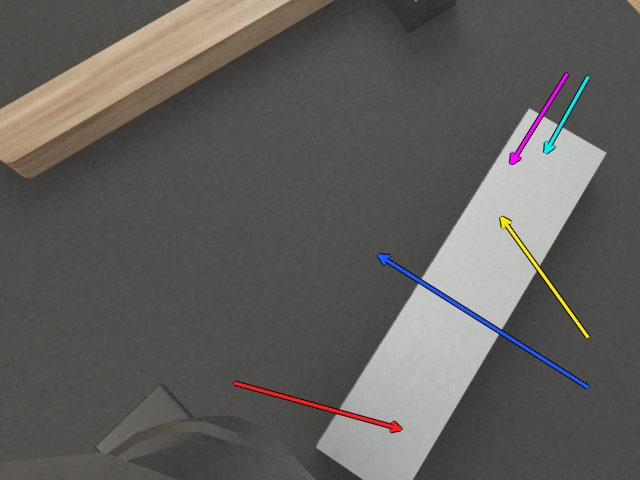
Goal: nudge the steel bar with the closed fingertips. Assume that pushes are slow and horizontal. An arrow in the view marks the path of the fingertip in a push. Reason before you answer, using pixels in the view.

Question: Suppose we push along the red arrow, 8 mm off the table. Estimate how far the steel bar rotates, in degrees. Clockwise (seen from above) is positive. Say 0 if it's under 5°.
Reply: Center of mass: (463, 296)
Path: (235, 383) to (399, 428)
Looking along the push, its line passes 59 mm right of the center of mass.
Pushing on the right turns it counterclockwise.
Answer: -16
